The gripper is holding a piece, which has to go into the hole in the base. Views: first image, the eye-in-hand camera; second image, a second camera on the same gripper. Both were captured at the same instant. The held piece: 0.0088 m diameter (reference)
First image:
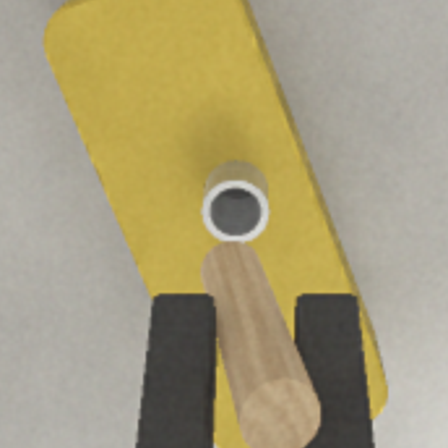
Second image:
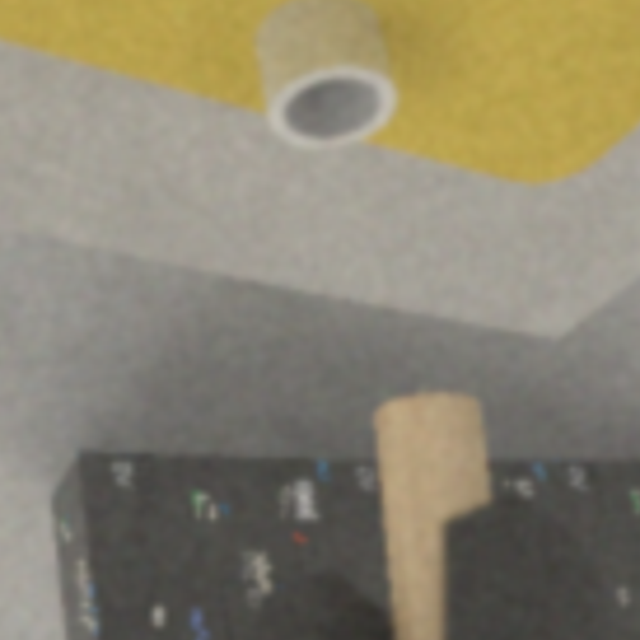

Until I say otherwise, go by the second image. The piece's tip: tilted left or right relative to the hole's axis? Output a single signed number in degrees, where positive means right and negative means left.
7
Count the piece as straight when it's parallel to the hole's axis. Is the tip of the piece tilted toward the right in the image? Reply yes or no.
yes
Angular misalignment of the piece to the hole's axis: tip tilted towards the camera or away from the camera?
Towards
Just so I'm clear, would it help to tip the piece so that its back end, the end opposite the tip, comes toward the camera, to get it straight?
Yes
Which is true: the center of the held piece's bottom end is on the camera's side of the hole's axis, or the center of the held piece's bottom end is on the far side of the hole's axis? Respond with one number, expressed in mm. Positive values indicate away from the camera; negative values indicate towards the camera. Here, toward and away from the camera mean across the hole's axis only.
4.5
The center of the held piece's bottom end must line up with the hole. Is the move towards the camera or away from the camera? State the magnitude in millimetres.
Towards, 4.5 mm
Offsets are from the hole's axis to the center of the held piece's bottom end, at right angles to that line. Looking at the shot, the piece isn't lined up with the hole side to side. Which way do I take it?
Left
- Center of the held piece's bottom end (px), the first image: (230, 269)
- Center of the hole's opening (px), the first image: (235, 212)
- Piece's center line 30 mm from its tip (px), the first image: (269, 384)
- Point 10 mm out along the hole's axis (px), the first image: (234, 238)
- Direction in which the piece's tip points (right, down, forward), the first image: [-0.17, -0.13, 0.98]
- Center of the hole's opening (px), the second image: (332, 109)
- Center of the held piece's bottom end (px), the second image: (427, 409)
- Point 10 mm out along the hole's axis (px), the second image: (351, 197)
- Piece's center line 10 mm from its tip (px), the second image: (439, 523)
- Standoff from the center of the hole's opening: 29.8 mm
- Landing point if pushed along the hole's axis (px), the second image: (364, 130)
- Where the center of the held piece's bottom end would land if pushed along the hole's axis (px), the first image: (234, 185)
